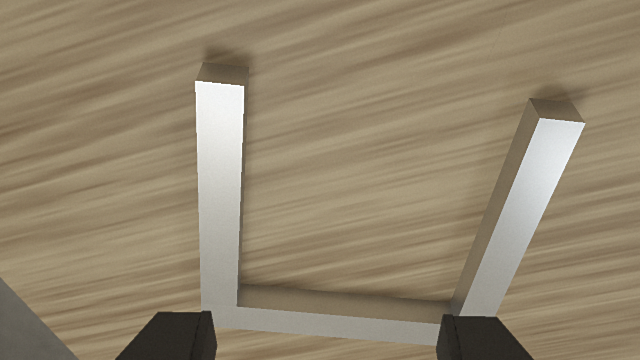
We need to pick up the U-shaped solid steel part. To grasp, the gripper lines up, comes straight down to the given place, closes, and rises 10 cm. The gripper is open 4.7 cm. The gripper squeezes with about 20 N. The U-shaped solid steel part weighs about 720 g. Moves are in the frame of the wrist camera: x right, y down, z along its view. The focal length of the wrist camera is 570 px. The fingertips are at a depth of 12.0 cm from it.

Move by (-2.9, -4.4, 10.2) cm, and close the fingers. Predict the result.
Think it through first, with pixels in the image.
Open fingertips: (188, 145) and (308, 146)
Their height above the table: 0.8 cm
Way in: clear.
The fingers overlap it by 0.7 cm from their tips.
Width at the pads: 1.8 cm
Once gripped, the pads press on it about 10° from head-on.
Weight: about 720 g
Center of mass: (357, 255), 8.1 cm horizontally from the middle of where it's gripped
That's more twist than the pads can resist.
Answer: It swings in the fingers, since they grip too far from its center of mass.
